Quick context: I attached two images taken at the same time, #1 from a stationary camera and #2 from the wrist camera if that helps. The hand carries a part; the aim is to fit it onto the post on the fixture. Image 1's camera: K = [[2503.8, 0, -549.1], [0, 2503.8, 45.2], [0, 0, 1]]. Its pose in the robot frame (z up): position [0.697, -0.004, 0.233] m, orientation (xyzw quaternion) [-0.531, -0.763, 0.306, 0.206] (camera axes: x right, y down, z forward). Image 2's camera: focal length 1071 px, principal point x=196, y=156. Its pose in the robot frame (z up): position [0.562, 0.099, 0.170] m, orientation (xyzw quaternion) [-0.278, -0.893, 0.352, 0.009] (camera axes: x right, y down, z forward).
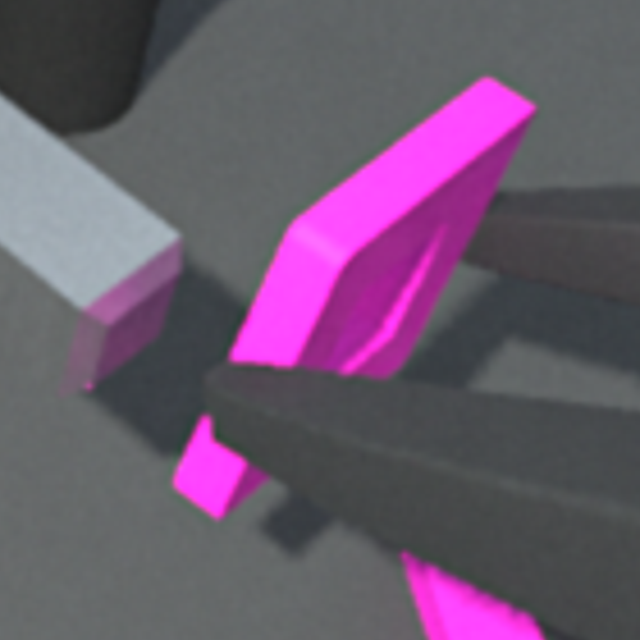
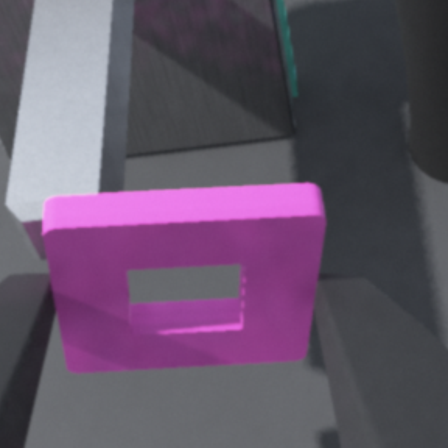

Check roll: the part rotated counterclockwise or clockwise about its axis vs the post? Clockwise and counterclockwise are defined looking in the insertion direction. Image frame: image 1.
clockwise
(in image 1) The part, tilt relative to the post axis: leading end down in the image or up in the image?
down
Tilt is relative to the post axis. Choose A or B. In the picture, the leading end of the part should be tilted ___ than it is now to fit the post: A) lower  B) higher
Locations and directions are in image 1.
B
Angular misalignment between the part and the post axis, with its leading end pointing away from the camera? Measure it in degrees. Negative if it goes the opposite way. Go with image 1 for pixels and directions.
-2
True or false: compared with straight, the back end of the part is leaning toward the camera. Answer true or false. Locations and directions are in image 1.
false
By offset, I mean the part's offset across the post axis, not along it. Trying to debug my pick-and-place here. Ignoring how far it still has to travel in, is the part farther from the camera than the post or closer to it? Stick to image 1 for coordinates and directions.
Farther
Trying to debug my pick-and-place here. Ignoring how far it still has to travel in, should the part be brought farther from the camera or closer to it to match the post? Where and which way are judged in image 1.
Closer
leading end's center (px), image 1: x=329, y=282
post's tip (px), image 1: x=134, y=330
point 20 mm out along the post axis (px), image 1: x=318, y=479
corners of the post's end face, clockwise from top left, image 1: x=108, y=325, x=179, y=271, x=158, y=335, x=89, y=388
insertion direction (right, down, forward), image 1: [-0.62, -0.56, 0.54]
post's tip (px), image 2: x=63, y=237
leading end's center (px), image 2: x=184, y=269
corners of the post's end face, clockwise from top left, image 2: x=21, y=221, x=87, y=214, x=104, y=253, x=41, y=260
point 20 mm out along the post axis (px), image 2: x=50, y=367
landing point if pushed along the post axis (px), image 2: x=184, y=221
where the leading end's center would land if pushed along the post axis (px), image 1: x=260, y=230
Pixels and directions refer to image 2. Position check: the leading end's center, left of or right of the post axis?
right
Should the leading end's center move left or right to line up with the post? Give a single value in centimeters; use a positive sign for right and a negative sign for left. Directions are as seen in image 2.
-1.63
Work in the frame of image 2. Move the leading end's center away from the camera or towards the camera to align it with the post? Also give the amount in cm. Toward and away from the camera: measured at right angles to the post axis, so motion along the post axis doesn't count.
0.51 cm away
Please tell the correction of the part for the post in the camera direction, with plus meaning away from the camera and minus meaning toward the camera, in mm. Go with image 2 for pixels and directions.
+5.1 mm
